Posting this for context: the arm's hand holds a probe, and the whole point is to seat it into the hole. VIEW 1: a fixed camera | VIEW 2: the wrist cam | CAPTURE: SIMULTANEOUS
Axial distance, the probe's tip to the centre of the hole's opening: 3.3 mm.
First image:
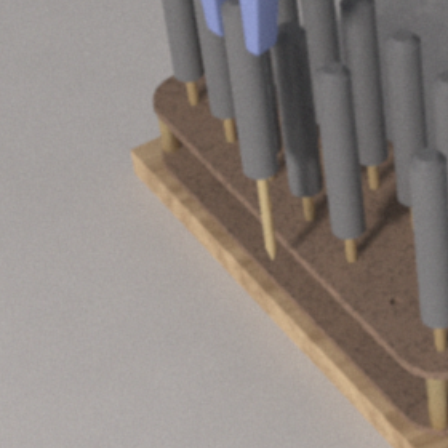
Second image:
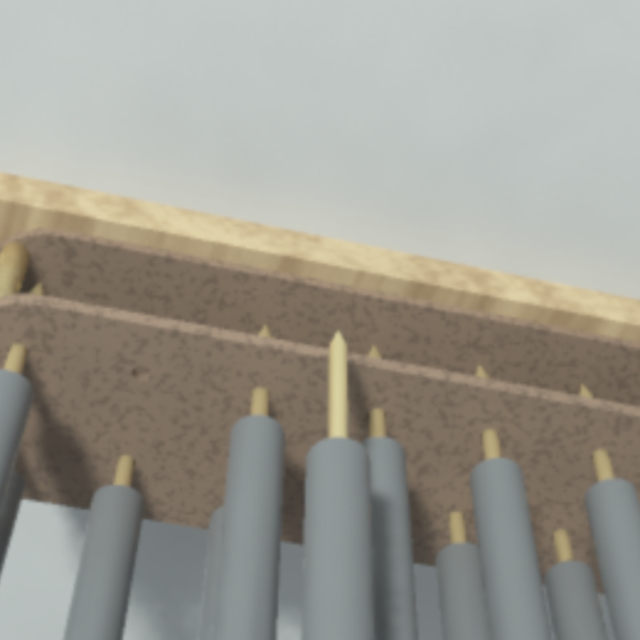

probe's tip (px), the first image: [273, 259]
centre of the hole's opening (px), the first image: [395, 301]
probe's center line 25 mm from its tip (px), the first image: [263, 186]
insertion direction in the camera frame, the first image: [0.06, 0.72, 0.69]
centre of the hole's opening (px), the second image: [141, 373]
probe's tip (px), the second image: [338, 331]
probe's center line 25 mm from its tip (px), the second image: [338, 432]
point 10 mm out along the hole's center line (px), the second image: [134, 411]
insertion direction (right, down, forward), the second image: [0.00, -0.64, 0.76]
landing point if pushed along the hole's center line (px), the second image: [338, 320]
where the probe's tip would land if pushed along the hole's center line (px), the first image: [274, 268]

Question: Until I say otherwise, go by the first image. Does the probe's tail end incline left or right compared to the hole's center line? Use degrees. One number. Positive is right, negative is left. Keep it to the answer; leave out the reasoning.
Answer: 0

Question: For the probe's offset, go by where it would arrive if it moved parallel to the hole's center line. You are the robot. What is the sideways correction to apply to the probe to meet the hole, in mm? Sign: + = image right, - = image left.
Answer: +30.1 mm

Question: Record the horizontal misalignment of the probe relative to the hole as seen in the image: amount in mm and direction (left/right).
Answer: 30.1 mm left

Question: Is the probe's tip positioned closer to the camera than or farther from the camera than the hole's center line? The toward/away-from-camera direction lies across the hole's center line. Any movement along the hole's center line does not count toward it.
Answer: farther

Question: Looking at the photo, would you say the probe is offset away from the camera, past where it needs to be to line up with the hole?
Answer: Yes

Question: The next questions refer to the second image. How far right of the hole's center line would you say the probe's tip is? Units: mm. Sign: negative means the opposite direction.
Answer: 31.5

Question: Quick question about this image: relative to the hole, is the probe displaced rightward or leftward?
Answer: It's displaced rightward.
